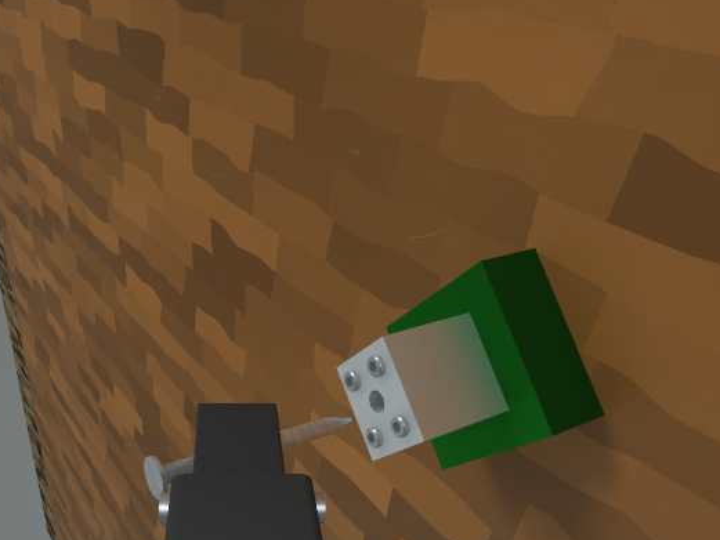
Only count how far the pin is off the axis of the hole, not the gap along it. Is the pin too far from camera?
No
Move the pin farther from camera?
Yes
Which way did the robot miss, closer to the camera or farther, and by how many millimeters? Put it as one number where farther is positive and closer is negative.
-2.6 mm
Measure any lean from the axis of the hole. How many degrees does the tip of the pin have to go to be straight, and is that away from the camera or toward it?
2°, toward the camera
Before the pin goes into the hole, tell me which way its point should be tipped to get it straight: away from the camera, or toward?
Toward
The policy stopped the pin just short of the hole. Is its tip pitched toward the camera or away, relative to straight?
Its tip is pitched away from the camera.
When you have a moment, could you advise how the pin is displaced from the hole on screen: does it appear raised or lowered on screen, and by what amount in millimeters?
Lowered, 2.2 mm
